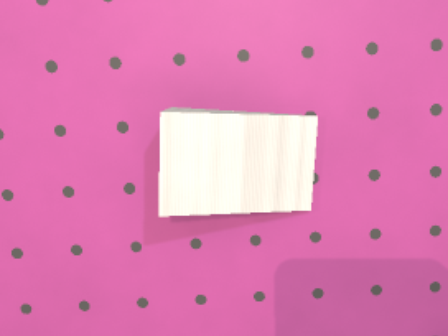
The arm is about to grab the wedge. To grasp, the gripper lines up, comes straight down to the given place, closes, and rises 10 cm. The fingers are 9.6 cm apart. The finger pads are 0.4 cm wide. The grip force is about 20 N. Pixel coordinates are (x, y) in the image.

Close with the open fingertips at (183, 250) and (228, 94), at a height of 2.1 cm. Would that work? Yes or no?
Yes
